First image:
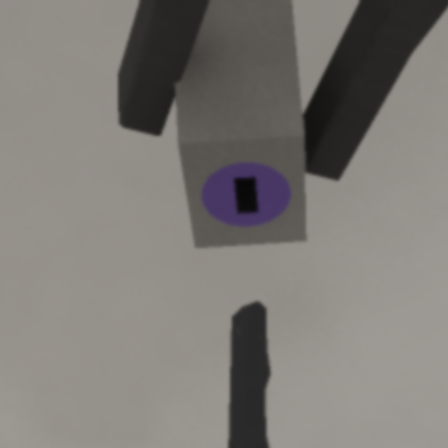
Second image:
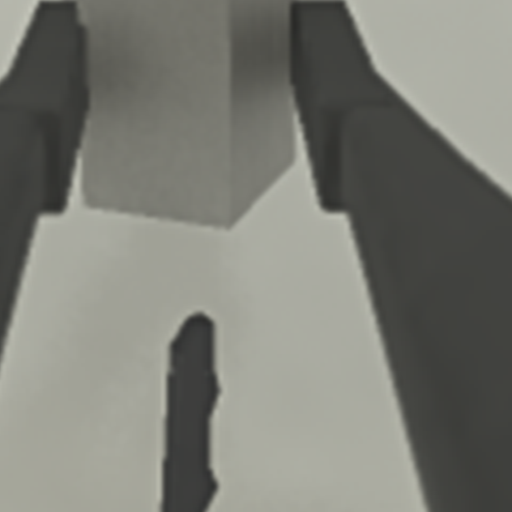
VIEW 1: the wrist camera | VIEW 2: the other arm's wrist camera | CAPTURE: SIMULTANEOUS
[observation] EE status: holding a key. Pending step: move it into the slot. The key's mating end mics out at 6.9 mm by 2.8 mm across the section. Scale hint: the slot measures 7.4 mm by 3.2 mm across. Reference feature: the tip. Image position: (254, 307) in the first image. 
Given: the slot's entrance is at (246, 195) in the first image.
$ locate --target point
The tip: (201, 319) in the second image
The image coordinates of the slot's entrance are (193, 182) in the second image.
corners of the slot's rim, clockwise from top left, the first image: (233, 177), (255, 176), (258, 212), (237, 214)
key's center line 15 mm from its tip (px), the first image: (252, 402)
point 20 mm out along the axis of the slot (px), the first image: (254, 313)
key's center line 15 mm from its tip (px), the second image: (194, 432)
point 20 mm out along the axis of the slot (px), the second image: (194, 346)
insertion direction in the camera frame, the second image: [0.00, -0.98, -0.18]
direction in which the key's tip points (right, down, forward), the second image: [0.06, -0.97, -0.25]
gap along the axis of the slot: 17.6 mm
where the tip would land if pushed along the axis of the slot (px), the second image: (200, 176)
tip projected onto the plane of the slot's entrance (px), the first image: (247, 204)
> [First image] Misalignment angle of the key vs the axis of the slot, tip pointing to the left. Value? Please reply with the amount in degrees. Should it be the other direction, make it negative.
-4
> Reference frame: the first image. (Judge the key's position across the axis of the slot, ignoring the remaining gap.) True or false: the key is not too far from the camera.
False
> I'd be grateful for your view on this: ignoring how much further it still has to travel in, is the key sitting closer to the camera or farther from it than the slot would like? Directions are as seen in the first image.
farther
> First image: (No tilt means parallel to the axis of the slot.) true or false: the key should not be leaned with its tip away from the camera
false
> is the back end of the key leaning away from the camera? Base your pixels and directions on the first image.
yes
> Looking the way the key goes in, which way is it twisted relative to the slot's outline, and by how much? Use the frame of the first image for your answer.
Counterclockwise, 31°
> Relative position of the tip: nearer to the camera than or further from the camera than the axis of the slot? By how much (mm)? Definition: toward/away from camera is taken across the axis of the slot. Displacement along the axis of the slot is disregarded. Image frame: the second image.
further, 1.8 mm
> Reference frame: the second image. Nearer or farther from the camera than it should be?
farther
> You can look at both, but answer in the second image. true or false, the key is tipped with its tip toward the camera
true
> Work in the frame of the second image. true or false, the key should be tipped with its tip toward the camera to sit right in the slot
false
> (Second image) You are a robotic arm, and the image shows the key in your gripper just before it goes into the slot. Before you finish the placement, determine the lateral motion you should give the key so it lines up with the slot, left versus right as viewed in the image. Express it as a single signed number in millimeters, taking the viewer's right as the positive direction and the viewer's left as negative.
-0.7 mm
